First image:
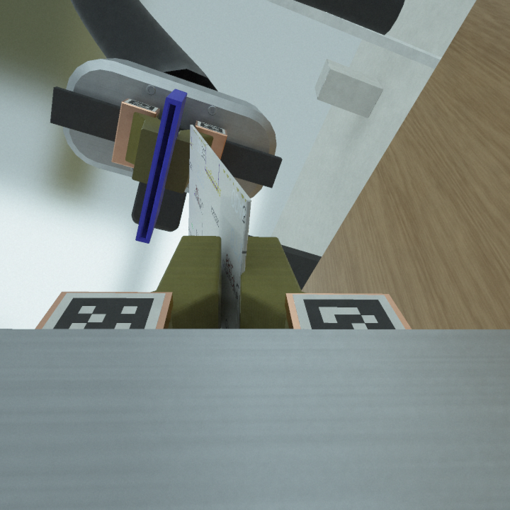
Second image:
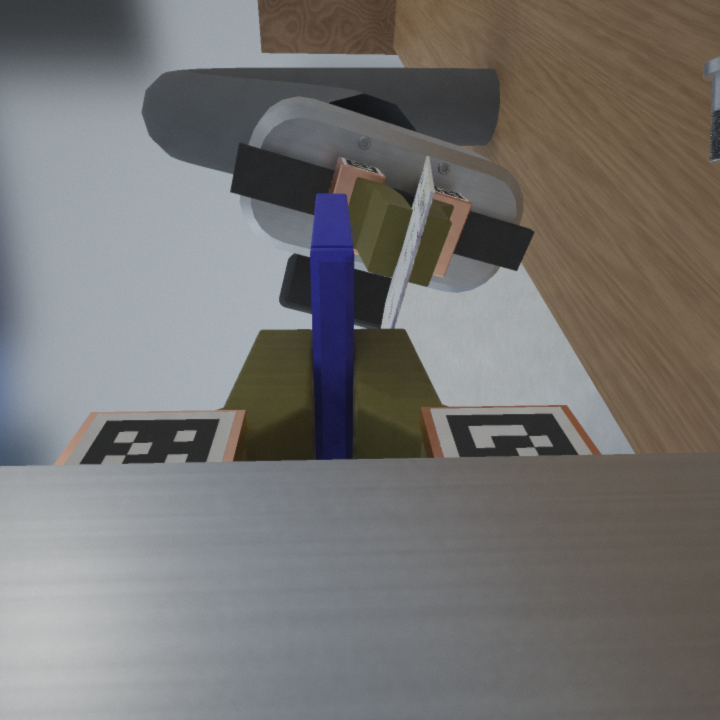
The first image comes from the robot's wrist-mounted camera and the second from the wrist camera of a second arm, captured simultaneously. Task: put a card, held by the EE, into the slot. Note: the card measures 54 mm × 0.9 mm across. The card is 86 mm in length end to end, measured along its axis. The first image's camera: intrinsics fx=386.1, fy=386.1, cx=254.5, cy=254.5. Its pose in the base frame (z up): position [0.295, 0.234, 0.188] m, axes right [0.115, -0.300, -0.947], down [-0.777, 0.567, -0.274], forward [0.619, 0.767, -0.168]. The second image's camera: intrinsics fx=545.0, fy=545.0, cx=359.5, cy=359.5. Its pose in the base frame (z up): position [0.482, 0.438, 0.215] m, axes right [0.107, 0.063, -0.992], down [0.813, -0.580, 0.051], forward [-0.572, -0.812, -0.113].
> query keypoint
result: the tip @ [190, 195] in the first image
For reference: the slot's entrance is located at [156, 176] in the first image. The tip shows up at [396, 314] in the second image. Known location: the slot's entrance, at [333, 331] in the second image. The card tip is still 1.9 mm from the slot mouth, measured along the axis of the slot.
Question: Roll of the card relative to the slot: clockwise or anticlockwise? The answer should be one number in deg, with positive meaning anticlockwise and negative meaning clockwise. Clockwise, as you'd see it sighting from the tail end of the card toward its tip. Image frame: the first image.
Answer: +13
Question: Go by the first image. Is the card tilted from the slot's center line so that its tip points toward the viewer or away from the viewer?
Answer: away
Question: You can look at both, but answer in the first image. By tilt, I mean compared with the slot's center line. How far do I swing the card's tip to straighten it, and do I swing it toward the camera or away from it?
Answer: 3°, toward the camera
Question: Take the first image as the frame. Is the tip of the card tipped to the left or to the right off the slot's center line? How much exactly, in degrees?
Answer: 9° left
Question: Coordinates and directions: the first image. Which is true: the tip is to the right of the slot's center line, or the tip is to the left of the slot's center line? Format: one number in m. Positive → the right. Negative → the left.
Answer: +0.0141
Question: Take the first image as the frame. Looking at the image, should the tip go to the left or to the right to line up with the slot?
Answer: left
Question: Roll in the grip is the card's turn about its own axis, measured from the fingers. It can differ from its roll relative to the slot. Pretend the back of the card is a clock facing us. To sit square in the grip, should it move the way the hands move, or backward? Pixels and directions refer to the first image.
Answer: It should move backward, 3°.
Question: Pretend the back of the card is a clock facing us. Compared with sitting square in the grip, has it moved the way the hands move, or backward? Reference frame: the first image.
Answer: It has moved the way the hands move, 3°.
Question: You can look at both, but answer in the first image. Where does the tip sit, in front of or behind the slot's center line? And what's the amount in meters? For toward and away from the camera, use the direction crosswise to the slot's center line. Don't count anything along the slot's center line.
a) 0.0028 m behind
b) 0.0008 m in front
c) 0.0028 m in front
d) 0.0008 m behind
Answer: a
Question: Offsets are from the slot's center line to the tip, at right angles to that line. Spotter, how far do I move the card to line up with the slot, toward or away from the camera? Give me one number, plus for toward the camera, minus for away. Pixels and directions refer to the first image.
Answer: +2.8 mm
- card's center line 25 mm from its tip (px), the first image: [198, 218]
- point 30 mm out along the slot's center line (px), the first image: [145, 202]
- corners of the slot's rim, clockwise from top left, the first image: [169, 104], [175, 106], [145, 238], [140, 237]
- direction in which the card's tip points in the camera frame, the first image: [-0.26, -0.45, 0.86]
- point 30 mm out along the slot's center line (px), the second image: [332, 284]
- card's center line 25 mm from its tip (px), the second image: [400, 281]
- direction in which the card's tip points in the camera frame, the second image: [-0.10, 0.42, -0.90]
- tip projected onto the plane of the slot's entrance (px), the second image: [397, 318]
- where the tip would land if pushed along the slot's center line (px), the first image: [190, 193]
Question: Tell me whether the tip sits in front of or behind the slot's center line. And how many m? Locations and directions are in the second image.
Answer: 0.0011 m in front
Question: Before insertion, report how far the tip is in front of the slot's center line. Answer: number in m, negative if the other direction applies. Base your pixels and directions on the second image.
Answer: +0.0011
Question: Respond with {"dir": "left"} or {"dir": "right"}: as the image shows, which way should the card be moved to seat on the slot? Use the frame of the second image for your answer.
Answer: {"dir": "left"}
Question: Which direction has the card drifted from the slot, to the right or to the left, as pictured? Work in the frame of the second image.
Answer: It has drifted to the right.
